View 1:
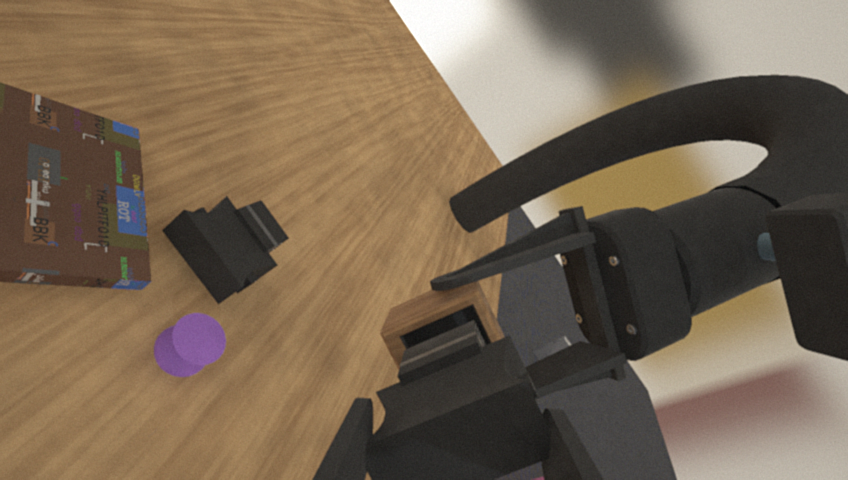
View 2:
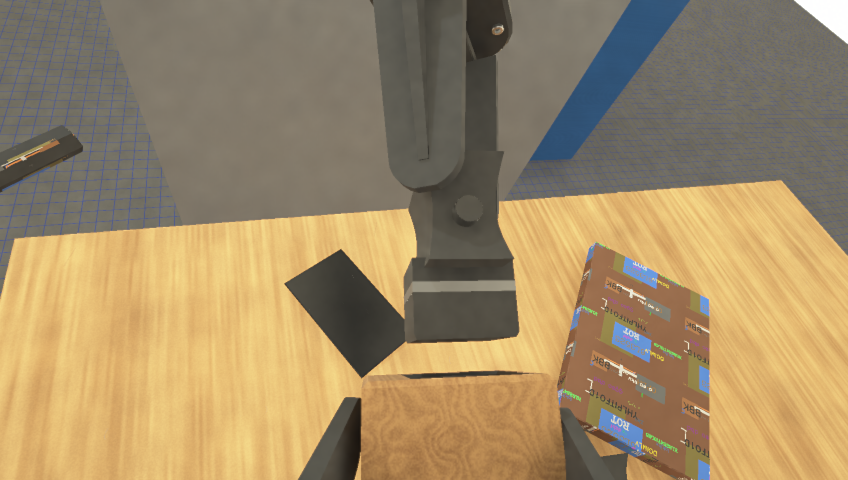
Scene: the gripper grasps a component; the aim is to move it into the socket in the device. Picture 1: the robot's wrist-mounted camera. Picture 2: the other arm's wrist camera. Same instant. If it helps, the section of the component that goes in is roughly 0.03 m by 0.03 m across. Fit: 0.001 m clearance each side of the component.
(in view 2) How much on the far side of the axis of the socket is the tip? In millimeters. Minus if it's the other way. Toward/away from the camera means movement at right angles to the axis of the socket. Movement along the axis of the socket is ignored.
-1
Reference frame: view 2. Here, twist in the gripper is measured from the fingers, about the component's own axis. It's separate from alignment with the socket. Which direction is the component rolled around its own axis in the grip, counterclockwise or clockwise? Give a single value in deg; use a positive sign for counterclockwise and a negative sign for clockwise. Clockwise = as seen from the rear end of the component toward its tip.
27
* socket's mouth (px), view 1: (453, 355)
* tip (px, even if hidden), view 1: (454, 367)
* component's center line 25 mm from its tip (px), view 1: (455, 400)
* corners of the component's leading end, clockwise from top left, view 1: (407, 349), (472, 321), (503, 384), (437, 411)
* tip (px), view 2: (457, 340)
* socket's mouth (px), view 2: (460, 374)
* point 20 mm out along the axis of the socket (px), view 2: (456, 308)
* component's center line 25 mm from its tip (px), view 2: (452, 262)
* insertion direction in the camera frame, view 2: [0.04, 0.96, -0.27]
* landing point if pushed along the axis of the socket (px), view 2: (459, 374)
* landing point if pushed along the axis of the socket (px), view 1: (454, 356)
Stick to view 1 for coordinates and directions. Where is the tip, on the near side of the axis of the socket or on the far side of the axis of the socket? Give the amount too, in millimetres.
0 mm
